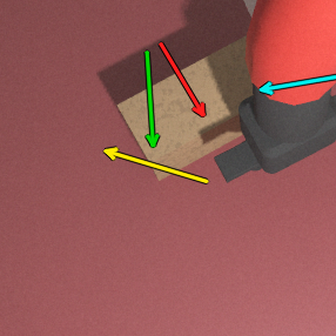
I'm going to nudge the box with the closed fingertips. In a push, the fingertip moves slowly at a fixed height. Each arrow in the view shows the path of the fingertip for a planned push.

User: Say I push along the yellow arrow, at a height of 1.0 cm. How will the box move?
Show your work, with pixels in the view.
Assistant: The push goes from (206, 181) to (106, 151).
In the view, it goes mostly left.
The center of mass is at (201, 109). Projected to the push's height, it's at (203, 115).
The push's line passes below the center of mass.
Pushing left, below the center of mass, turns it clockwise.
Answer: It slides, and turns clockwise by about 30° (seen from above).
